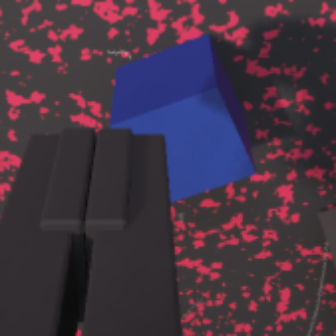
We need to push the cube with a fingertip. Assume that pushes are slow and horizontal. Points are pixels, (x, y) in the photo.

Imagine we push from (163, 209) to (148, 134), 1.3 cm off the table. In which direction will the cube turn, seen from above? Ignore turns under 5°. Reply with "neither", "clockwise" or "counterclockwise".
clockwise
